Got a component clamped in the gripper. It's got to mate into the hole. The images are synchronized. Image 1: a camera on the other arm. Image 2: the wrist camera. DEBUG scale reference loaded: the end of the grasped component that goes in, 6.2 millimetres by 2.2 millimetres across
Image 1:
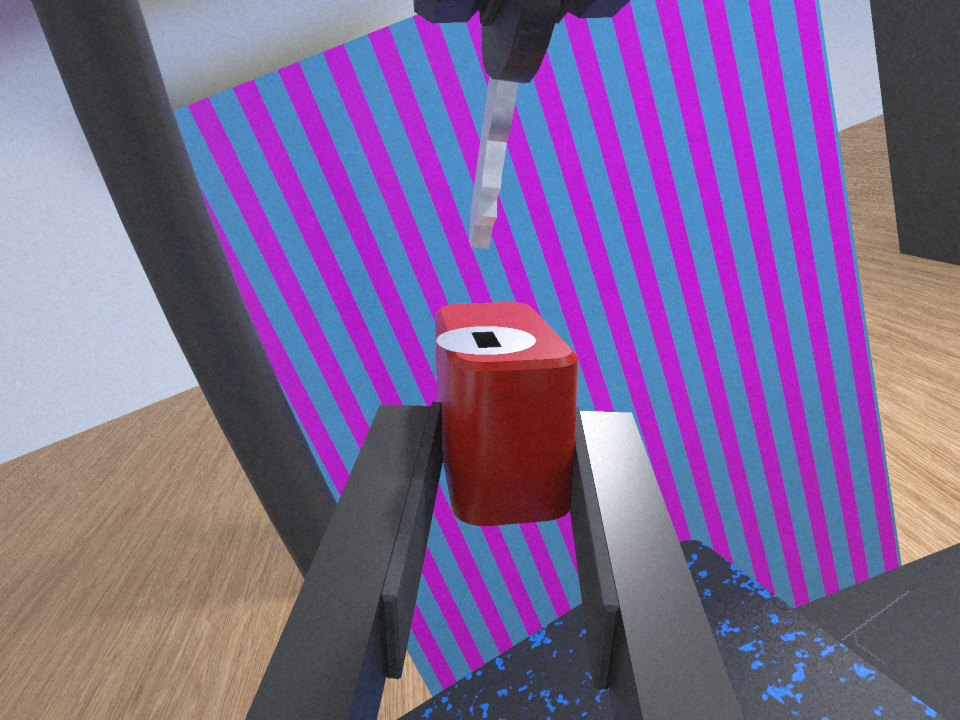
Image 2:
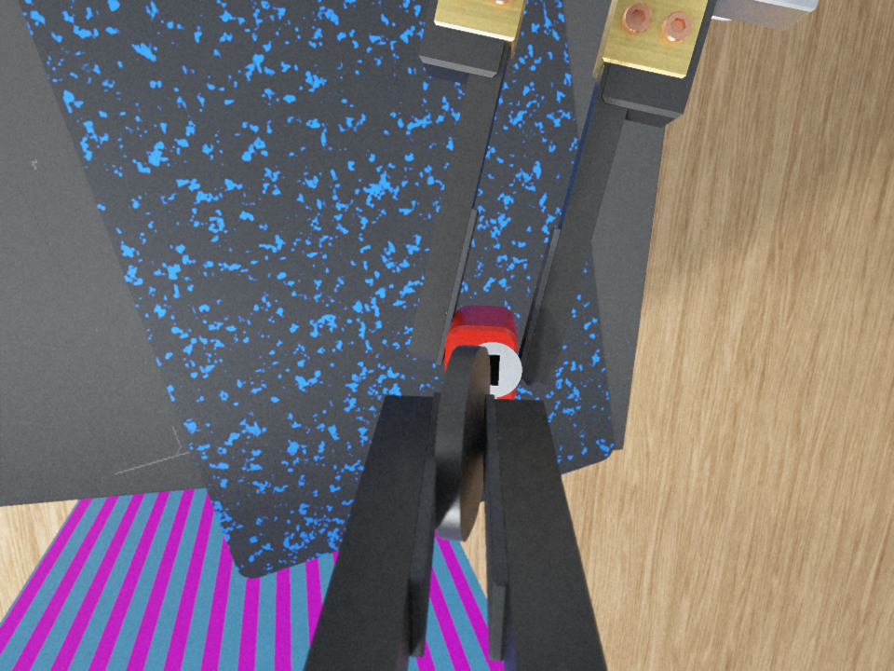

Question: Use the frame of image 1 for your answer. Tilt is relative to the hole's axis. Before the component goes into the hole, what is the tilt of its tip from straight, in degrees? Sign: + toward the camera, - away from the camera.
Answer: -12°

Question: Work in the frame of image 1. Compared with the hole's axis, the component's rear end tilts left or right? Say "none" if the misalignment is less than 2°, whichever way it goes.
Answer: right

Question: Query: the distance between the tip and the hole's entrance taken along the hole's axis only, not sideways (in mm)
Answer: 11.1

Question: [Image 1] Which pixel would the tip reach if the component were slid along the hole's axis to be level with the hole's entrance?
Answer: (479, 332)

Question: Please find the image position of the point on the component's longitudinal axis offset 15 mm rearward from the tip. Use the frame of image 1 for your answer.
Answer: (497, 117)

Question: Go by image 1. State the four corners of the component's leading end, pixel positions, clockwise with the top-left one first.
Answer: (469, 241), (486, 243), (488, 248), (470, 247)

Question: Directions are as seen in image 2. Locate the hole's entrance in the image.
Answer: (492, 370)

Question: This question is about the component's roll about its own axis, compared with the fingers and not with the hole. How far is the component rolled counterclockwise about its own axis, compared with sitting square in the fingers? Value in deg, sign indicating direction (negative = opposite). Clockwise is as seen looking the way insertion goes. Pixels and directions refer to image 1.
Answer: -2

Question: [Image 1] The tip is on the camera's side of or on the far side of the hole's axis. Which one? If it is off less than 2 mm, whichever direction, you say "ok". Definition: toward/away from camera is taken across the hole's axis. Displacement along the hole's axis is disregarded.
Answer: far side

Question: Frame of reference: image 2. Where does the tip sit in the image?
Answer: (492, 405)

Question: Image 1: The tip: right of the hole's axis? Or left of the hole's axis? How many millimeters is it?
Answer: 0.9 mm left

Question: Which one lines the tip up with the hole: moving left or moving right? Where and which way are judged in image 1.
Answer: right

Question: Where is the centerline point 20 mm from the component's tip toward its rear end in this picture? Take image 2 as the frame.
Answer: (478, 423)

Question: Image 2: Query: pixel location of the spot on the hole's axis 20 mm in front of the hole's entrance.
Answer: (490, 406)

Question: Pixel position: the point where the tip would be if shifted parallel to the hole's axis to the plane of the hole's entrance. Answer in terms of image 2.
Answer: (493, 385)

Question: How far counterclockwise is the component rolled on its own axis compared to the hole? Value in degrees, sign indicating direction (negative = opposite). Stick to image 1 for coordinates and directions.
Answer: 0

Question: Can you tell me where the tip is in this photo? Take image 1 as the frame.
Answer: (478, 245)

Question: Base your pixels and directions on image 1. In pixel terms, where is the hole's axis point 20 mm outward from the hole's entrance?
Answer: (486, 170)

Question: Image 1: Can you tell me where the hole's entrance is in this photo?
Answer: (485, 339)

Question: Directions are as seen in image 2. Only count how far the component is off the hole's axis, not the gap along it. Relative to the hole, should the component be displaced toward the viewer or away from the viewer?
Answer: Toward the viewer

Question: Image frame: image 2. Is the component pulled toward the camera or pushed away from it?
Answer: pushed

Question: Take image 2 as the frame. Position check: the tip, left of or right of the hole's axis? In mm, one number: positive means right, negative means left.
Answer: 0.4

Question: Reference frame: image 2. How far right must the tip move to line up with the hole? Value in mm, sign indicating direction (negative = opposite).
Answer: -0.4
